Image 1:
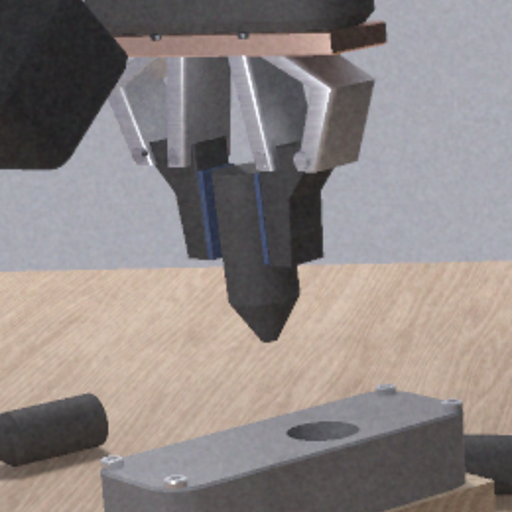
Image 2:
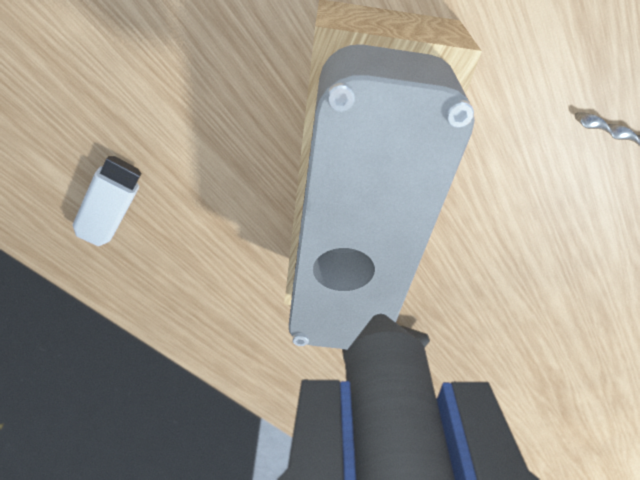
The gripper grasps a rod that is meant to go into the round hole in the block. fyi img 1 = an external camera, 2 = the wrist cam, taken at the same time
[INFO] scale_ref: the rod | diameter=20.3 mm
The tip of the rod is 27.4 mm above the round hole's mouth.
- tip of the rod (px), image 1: [269, 340]
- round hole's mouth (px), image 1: [322, 431]
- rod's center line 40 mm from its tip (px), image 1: [252, 198]
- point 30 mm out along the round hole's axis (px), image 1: [316, 328]
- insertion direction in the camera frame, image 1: [0.05, 0.94, 0.33]
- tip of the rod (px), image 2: [379, 319]
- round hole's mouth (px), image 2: [343, 270]
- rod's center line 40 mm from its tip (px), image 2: [401, 474]
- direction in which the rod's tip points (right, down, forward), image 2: [0.00, -0.64, 0.77]
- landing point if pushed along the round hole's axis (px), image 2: [374, 250]
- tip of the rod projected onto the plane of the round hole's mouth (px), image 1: [275, 434]
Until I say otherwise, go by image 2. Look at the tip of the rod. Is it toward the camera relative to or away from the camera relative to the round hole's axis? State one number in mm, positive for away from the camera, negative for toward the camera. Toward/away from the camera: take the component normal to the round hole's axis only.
-8.8
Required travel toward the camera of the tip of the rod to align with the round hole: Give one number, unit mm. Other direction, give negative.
-8.8
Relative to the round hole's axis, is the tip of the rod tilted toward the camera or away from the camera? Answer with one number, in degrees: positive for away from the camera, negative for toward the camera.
2
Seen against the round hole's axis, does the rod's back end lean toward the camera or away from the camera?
toward
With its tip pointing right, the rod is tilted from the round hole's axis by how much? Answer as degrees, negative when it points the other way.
-2
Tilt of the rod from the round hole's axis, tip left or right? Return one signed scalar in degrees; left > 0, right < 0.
2
